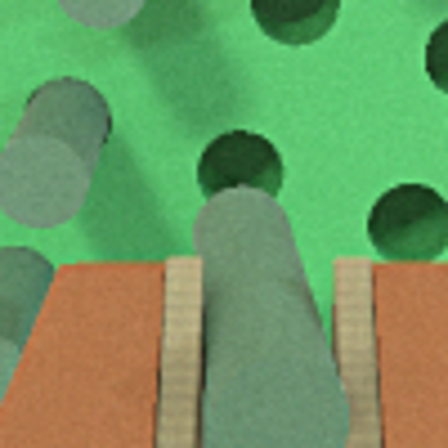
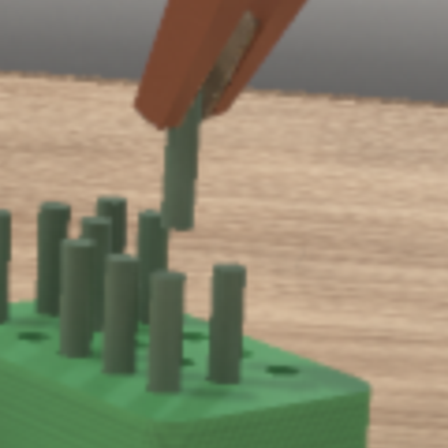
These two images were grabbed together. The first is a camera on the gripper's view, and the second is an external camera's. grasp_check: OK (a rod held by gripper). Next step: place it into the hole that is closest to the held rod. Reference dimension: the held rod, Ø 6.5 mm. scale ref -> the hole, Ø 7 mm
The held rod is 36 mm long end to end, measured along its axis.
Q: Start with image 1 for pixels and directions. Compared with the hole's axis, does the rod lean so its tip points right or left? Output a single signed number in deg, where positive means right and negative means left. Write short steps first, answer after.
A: Tip at (241, 234)
30 mm back along its center line: (273, 381)
If it were straight, that would be at (246, 383)
The difference has a component of 26.9 px right
At about 19.77 px/mm, that's 26.9 / 19.77 = 1.4 mm
Its tail end leans asin(1.4 / 30) = 3° that way, so its tip points left
=> -3
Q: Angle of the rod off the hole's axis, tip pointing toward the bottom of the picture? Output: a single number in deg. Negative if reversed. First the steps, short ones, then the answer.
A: Tip at (241, 234)
30 mm back along its center line: (273, 381)
If it were straight, that would be at (246, 383)
The difference has a component of 1.1 px toward the top of the picture
At about 18.86 px/mm, that's 1.1 / 18.86 = 0.1 mm
Its tail end leans asin(0.1 / 30) = 0° that way
=> 0
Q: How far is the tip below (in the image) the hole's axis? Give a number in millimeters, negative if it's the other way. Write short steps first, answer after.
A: Tip at (241, 234), hole at (240, 173)
Gap along the axis ≈ 26.7 mm
Pushed straight in, it lands at (238, 151)
Its miss has a component of 21.6 px toward the top of the picture
Scale that way ≈ 12.12 px/mm
Offset = 21.6 / 12.12 = 1.8 mm
=> -1.8
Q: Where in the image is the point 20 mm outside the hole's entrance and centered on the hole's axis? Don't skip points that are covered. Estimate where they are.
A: (242, 235)
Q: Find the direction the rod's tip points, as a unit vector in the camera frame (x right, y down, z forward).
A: [-0.07, -0.20, 0.98]
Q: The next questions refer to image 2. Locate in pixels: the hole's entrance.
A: (178, 362)
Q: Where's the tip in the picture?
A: (176, 227)
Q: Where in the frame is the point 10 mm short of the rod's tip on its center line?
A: (180, 176)
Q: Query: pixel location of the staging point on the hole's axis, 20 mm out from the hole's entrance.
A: (182, 262)
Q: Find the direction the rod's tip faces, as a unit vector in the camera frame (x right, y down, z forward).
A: [-0.08, 0.95, 0.31]
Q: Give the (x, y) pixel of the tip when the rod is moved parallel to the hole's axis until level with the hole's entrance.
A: (170, 360)
